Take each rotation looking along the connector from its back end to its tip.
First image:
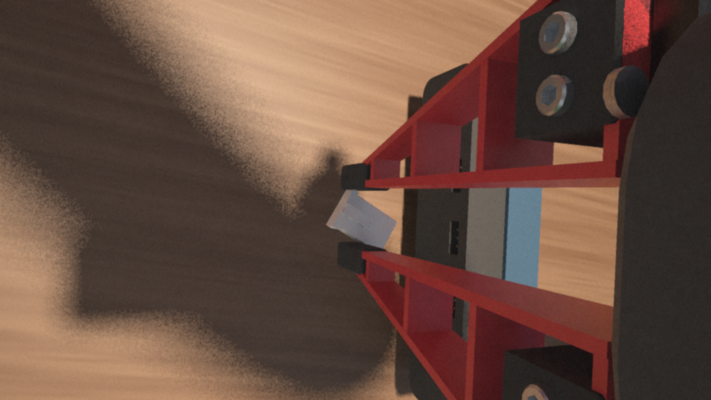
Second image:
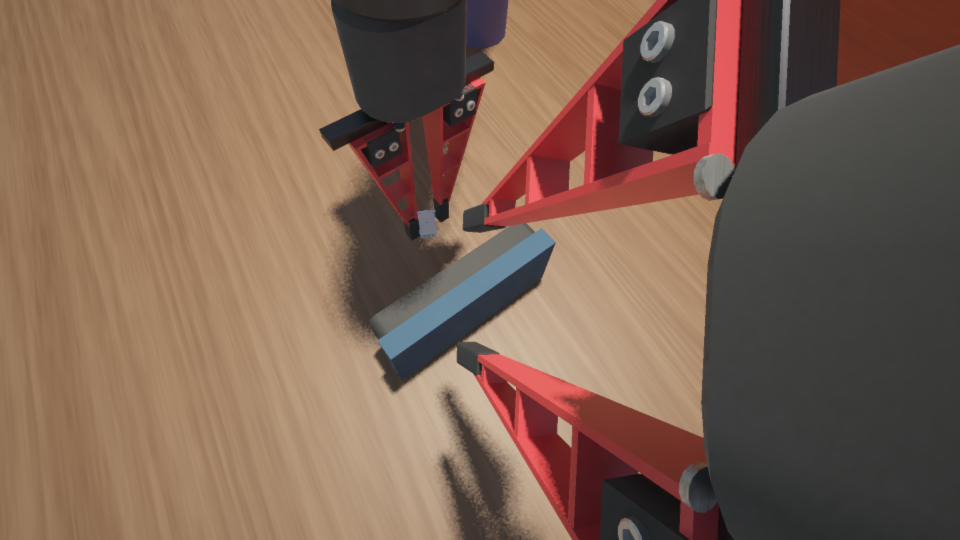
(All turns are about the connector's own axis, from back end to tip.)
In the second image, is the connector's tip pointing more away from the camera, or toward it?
toward
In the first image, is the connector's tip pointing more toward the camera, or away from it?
away
